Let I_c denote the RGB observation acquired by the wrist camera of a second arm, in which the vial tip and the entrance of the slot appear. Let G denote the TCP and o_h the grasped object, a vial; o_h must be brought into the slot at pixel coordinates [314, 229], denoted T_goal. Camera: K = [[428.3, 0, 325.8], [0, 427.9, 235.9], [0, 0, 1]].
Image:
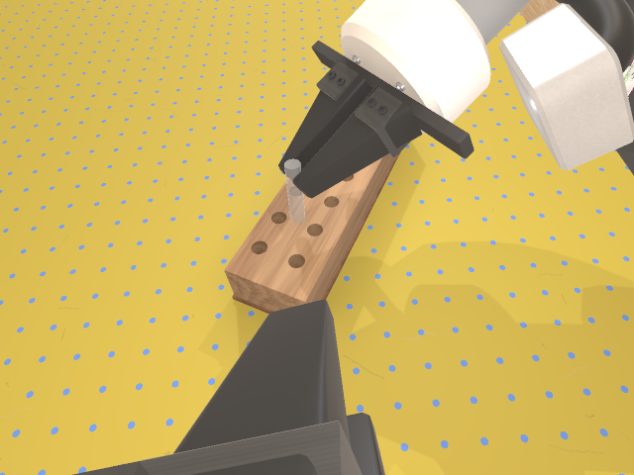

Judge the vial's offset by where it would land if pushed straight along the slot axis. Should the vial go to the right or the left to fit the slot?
It should go to the right.

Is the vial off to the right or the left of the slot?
It's off to the left.

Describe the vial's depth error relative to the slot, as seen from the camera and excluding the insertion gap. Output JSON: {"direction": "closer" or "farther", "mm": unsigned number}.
{"direction": "farther", "mm": 3}

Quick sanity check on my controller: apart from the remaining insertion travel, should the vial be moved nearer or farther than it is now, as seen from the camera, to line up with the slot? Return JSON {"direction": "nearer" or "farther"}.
{"direction": "nearer"}

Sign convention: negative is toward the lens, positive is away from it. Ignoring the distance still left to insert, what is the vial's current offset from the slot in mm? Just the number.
3

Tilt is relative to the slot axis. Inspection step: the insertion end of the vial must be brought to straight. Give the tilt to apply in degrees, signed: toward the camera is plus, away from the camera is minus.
-6°

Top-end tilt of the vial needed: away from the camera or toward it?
The top end needs tilting 6° toward the camera.

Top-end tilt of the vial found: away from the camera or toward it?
The top end is tilted 6° away from the camera.
